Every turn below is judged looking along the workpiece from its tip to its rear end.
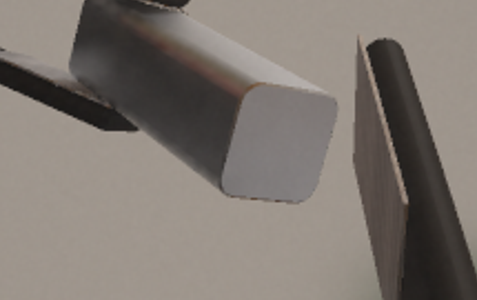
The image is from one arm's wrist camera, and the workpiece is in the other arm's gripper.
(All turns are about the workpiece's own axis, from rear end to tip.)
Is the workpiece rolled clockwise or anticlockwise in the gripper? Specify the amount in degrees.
anticlockwise, 7°

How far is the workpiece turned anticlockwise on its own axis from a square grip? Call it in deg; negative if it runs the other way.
+7
